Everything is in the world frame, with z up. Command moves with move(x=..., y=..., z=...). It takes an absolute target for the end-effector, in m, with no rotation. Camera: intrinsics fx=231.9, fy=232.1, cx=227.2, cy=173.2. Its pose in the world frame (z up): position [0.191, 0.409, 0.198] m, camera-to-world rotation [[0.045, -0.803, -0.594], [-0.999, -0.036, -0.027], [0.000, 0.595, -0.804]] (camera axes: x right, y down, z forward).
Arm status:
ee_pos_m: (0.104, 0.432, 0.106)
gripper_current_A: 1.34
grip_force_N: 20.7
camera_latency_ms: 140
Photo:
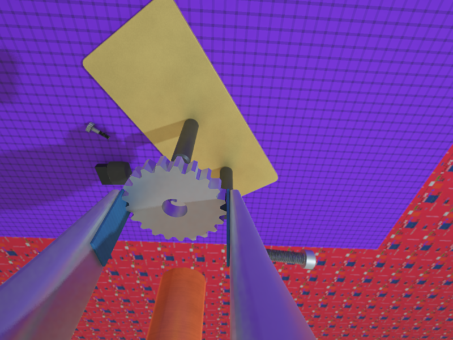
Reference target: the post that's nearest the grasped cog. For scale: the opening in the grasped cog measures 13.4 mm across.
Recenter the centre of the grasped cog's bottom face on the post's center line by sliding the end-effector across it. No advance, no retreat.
move(x=0.102, y=0.437, z=0.106)
